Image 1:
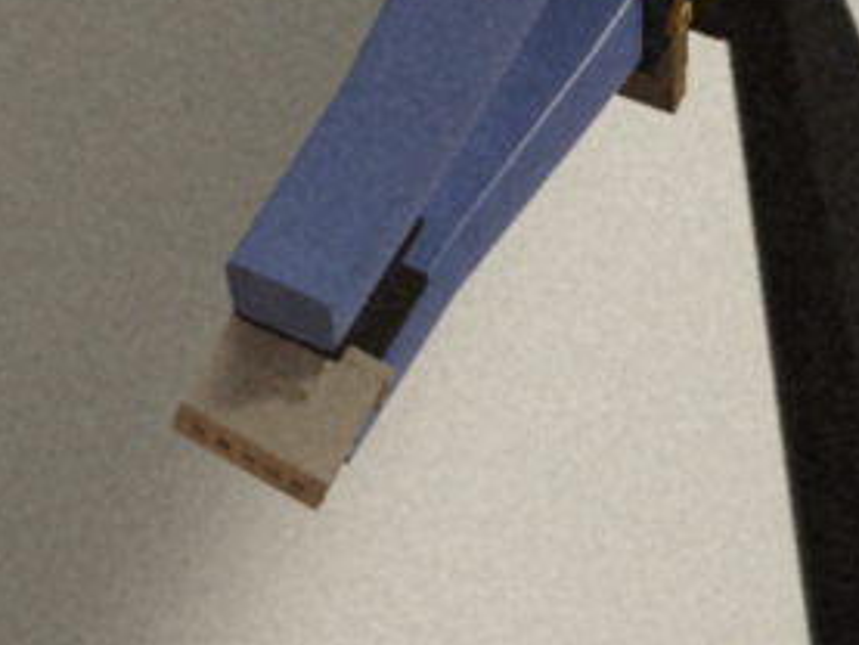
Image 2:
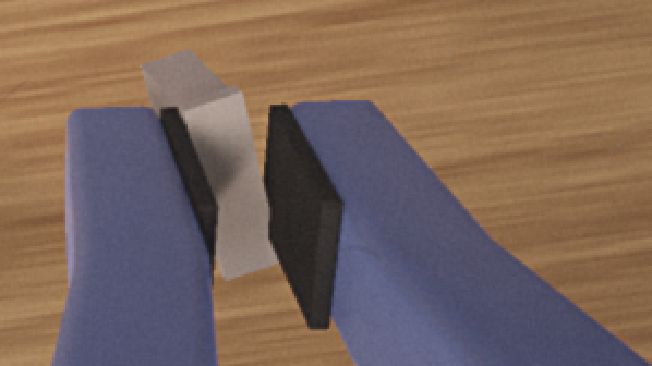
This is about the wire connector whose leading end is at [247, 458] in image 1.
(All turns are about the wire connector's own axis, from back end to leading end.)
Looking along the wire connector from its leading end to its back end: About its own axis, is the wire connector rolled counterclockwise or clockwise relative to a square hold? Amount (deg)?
15.4° clockwise
